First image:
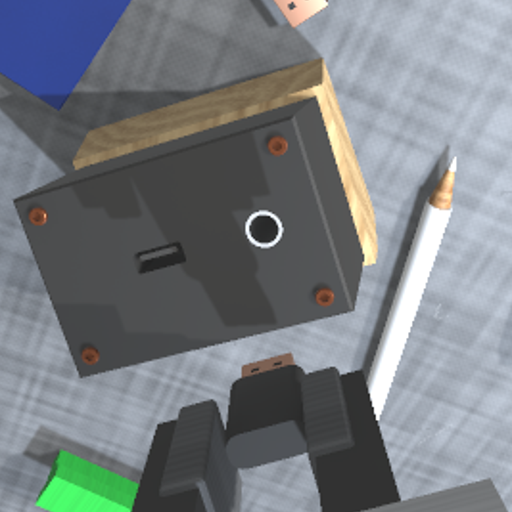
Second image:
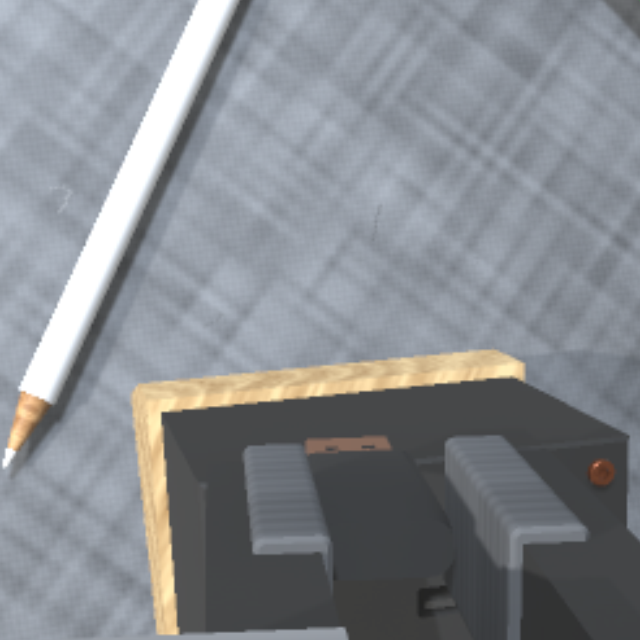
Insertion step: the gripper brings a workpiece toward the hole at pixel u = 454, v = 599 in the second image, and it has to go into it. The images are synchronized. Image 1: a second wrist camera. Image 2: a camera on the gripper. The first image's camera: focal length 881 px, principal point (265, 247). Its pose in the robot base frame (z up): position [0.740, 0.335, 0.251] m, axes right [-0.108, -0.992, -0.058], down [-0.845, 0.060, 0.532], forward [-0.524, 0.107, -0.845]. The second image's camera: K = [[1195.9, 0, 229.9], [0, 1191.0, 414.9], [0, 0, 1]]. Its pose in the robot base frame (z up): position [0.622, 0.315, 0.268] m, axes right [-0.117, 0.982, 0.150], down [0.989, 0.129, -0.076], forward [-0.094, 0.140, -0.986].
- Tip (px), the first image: (269, 367)
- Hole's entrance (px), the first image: (159, 258)
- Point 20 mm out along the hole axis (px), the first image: (133, 282)
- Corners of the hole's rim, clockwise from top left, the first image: (131, 254), (179, 240), (187, 261), (138, 274)
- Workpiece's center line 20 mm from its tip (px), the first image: (269, 400)
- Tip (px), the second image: (346, 451)
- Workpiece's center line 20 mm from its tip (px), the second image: (362, 492)
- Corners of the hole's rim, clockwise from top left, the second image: (417, 589), (491, 579), (491, 608), (418, 618)
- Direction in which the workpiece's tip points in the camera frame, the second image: [-0.02, -0.25, 0.97]
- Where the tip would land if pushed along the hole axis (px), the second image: (331, 437)
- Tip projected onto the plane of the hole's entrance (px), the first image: (274, 353)
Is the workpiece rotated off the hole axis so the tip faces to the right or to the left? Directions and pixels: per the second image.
Right
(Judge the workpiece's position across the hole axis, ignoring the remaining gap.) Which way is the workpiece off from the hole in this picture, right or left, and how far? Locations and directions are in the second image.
Left, 21.8 mm
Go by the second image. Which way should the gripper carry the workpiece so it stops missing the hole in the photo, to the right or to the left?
It should carry it to the right.
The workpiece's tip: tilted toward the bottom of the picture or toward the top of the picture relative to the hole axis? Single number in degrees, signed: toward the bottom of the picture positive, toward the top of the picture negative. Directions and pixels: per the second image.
-0.4
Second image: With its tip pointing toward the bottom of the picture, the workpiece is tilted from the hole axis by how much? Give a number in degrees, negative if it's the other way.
-0.4
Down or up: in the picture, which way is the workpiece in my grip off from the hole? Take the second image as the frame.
up
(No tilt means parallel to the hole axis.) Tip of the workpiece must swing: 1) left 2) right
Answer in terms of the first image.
2
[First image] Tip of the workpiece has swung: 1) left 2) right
1
